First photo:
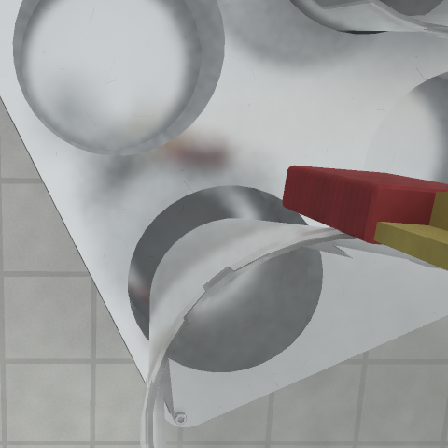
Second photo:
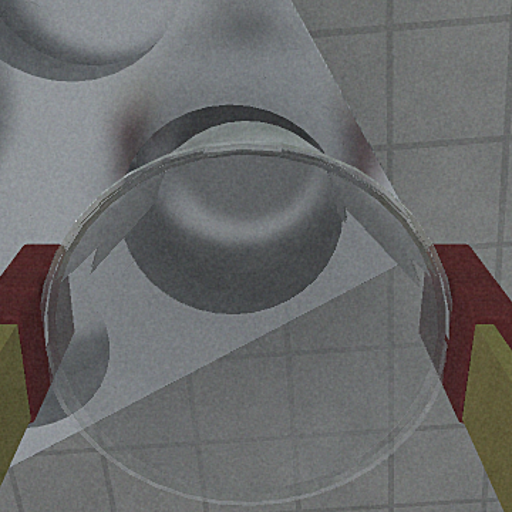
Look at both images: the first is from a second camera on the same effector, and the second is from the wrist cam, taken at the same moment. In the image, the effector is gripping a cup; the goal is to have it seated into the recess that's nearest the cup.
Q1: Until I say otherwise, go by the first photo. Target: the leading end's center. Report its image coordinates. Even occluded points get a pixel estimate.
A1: (231, 298)
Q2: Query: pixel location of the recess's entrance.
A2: (225, 282)
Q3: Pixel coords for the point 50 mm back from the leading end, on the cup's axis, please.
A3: (302, 378)
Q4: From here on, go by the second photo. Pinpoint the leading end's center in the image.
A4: (246, 213)
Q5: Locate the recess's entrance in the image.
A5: (231, 215)
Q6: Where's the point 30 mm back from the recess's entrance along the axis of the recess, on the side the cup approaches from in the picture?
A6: (229, 260)
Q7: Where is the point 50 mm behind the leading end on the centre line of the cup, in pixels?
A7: (246, 298)
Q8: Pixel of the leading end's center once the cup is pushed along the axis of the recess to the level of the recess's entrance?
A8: (246, 210)
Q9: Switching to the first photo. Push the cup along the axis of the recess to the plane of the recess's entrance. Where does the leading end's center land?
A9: (228, 295)
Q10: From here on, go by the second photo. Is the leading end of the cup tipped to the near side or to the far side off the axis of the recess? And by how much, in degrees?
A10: 0 deg
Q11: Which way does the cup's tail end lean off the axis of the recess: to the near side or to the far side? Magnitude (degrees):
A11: 0 deg
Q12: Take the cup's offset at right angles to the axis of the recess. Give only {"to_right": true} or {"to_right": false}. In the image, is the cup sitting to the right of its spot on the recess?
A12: {"to_right": true}
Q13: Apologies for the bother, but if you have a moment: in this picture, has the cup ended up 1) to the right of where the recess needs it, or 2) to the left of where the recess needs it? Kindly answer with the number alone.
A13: 1
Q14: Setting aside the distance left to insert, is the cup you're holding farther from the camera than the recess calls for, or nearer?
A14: Nearer
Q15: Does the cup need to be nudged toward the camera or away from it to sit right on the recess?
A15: Away from it
